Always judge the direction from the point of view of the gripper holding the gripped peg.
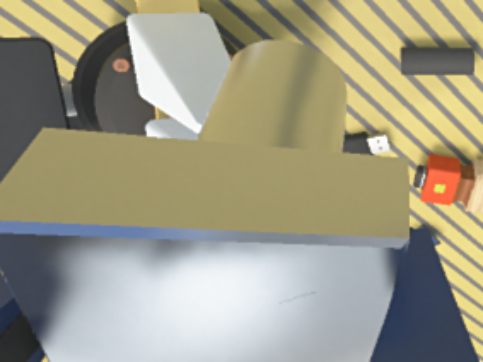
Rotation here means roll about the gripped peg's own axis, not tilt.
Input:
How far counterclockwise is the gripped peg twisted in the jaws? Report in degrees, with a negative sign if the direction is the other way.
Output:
-14

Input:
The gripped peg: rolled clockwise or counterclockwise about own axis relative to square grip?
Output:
clockwise
